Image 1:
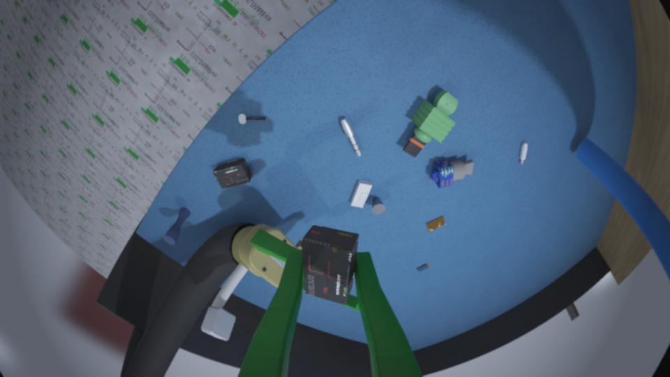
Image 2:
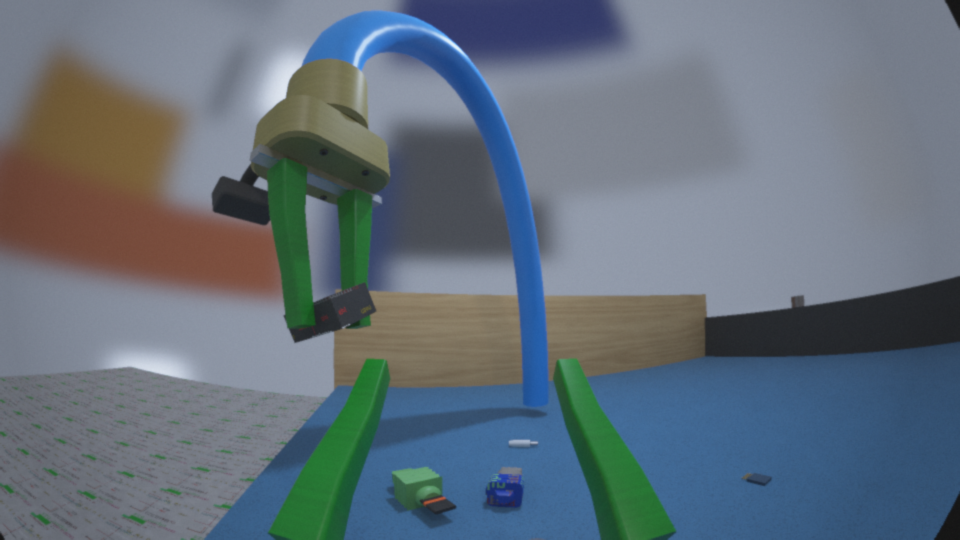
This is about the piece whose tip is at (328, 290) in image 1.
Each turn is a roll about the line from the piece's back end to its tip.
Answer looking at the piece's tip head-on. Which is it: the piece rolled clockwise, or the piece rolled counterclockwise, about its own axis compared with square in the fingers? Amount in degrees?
counterclockwise, 19.6 degrees

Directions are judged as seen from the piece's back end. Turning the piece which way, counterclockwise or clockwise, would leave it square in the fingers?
counterclockwise
